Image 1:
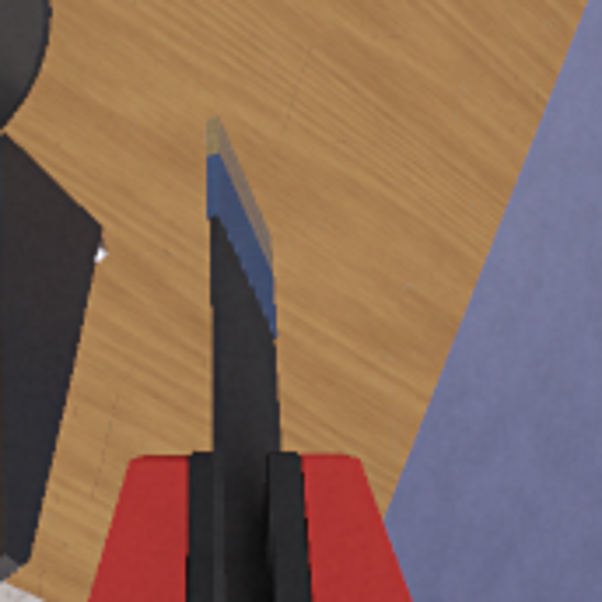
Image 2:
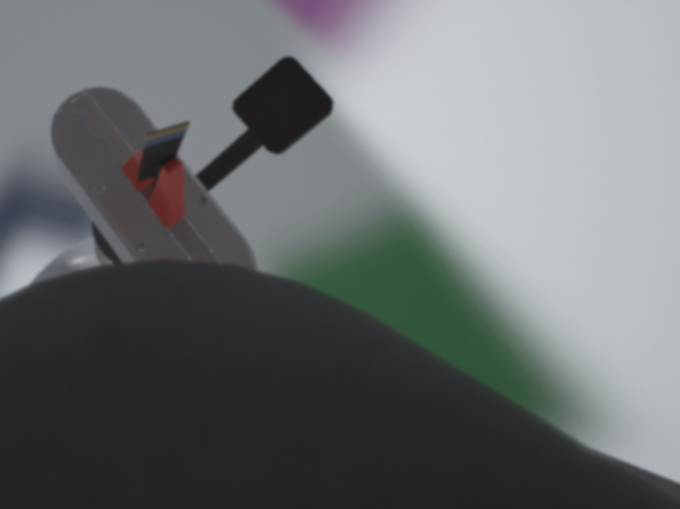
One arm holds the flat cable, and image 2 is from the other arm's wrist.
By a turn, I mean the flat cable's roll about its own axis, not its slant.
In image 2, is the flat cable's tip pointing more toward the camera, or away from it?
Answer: toward
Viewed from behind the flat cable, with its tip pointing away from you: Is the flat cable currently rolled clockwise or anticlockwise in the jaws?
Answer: anticlockwise
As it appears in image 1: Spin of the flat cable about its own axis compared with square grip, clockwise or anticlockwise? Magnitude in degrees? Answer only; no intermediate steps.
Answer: anticlockwise, 18 deg
